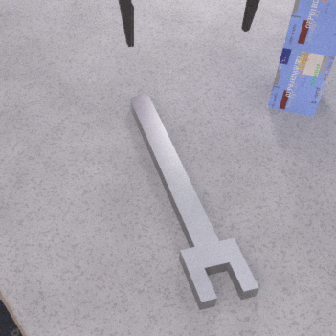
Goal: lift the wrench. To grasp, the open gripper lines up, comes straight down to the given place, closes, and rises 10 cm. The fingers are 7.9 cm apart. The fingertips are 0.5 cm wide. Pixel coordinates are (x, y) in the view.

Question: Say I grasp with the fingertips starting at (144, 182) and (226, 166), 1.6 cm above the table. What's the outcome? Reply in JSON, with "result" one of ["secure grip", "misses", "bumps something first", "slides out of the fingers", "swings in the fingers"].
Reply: {"result": "misses"}
